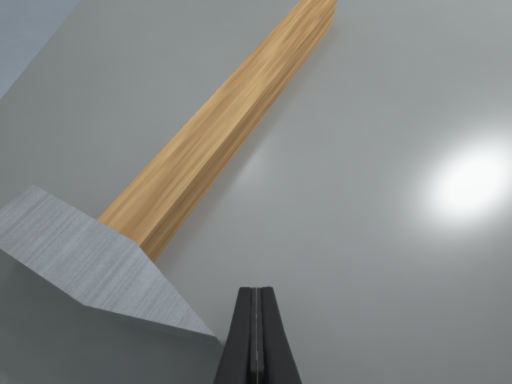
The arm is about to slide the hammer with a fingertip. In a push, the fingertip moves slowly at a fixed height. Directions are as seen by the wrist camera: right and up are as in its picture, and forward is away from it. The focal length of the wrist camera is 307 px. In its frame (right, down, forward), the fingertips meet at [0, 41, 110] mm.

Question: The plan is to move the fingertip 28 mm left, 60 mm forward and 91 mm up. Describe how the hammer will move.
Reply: It slides, and turns counterclockwise by about 20° (seen from above).
